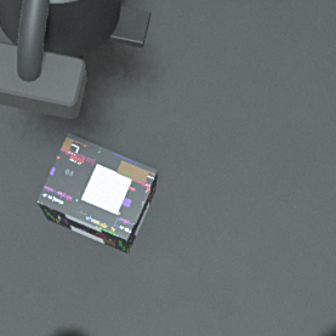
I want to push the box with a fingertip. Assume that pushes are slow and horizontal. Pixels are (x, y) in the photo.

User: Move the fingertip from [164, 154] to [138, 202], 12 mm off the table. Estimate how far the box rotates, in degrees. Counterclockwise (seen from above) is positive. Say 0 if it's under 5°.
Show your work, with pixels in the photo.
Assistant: In the photo, it goes mostly down.
The center of mass is at [99, 196]. Projected to the push's height, it's at [101, 202].
The push's line passes right of the center of mass.
Pushing down, right of the center of mass, turns it clockwise.
Answer: -17
